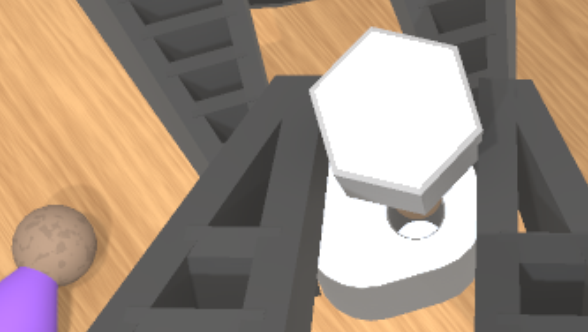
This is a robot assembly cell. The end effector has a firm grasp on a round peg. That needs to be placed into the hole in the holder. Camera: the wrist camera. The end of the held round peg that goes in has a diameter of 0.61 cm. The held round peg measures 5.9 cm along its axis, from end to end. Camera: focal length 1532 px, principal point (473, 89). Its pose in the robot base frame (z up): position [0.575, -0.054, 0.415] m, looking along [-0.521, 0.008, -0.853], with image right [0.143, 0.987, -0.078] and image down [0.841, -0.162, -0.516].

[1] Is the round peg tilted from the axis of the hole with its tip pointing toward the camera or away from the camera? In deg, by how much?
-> 10° away
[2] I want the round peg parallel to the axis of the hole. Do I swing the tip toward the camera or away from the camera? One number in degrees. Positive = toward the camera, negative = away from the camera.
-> 10
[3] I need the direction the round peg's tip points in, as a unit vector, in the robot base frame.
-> [-0.36, -0.03, -0.93]
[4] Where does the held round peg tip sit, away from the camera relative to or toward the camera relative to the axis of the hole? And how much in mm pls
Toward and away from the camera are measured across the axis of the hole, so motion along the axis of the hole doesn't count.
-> 5 mm toward
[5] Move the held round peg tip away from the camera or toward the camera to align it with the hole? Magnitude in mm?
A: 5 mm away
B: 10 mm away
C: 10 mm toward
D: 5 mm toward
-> A
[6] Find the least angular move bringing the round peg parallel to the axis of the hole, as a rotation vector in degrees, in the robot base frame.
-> [-1, -10, 1]
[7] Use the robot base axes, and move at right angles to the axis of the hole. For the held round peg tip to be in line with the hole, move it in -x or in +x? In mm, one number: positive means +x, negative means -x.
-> -5
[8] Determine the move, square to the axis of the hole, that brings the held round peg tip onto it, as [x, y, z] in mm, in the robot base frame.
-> [-4.6, -0.2, 0.9]
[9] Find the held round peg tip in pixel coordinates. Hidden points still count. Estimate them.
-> (416, 194)
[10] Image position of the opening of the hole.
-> (415, 210)
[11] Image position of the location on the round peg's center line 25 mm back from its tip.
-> (409, 165)
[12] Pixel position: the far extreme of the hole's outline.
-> (412, 184)
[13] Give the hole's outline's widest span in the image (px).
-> 56
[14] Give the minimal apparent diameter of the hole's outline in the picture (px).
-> 53
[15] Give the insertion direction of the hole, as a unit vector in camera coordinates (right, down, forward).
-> [0.00, 0.36, 0.93]
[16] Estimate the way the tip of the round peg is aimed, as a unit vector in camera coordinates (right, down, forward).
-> [-0.01, 0.19, 0.98]
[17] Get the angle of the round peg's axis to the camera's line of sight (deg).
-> 7
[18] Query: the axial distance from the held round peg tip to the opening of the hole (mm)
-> 23
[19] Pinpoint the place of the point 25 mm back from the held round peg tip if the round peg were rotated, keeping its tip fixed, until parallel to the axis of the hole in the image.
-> (409, 124)
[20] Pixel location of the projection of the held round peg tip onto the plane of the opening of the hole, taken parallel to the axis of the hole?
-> (422, 243)
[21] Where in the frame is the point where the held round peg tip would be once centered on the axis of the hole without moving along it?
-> (409, 157)
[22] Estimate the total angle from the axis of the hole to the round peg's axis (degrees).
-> 10
